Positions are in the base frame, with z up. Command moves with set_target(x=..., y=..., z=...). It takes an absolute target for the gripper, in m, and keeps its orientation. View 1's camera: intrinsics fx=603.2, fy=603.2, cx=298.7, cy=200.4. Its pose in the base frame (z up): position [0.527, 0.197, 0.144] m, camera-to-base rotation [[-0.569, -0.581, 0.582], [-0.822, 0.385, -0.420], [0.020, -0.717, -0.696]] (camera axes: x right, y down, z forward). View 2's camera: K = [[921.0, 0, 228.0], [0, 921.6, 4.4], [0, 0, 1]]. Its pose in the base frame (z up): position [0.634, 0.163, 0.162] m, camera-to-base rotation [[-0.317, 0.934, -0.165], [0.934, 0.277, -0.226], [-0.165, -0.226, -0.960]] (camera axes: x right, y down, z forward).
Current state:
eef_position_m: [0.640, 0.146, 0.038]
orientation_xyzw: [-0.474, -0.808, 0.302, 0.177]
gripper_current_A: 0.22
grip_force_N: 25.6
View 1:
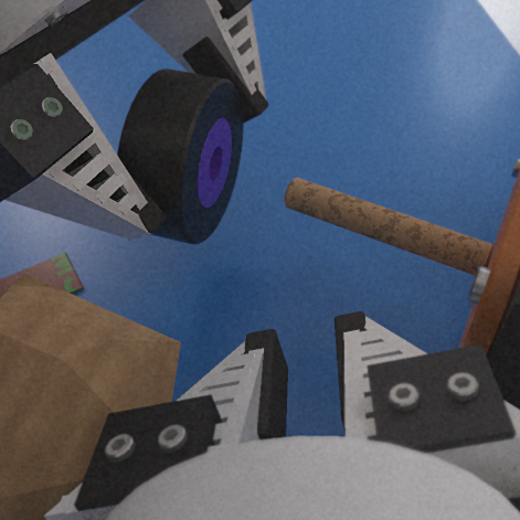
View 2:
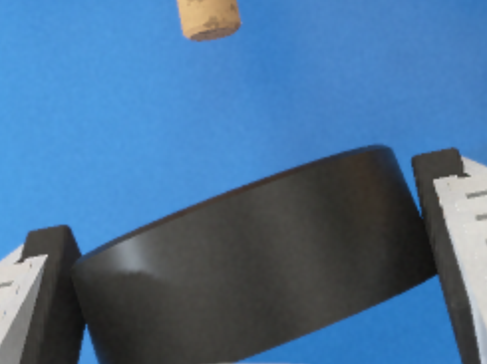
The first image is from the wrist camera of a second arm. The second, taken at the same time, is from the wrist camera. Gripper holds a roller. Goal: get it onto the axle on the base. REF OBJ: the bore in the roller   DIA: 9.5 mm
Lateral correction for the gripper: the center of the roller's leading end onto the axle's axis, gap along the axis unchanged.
set_target(x=0.639, y=0.148, z=0.039)

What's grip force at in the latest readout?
25.6 N
